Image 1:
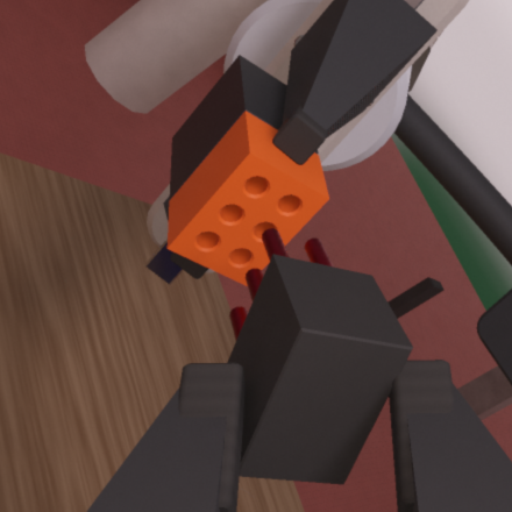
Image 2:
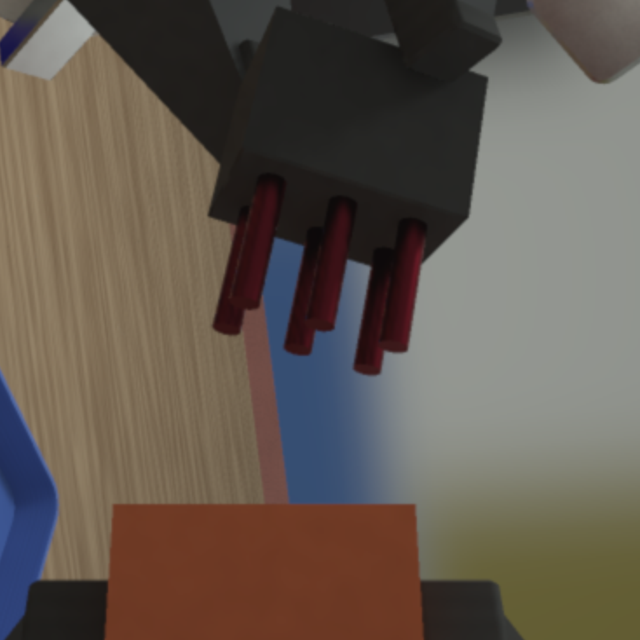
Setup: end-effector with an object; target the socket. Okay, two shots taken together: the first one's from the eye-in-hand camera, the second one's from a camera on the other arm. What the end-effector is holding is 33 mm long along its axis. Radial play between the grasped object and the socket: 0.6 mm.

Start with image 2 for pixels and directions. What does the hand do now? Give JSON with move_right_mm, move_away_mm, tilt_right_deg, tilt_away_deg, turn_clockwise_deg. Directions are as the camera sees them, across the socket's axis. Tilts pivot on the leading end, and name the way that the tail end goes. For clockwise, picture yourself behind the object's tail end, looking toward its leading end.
{"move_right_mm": -4.6, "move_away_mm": 1.0, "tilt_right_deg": -11, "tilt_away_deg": 0, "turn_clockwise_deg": 15}

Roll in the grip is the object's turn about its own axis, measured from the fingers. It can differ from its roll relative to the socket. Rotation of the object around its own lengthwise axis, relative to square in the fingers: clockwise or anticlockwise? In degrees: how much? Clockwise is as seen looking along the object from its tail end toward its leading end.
Clockwise, 23°
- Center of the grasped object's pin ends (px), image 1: (275, 279)
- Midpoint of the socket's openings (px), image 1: (248, 223)
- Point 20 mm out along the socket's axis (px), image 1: (254, 295)
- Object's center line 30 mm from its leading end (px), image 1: (318, 397)
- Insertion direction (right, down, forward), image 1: [-0.17, -0.56, 0.81]
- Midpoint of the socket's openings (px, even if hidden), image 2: (264, 528)
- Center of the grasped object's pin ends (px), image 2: (308, 337)
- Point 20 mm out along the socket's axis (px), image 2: (264, 338)
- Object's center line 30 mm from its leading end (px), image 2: (354, 102)
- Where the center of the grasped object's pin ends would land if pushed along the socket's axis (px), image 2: (311, 525)
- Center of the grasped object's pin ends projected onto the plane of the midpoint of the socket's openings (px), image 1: (266, 210)
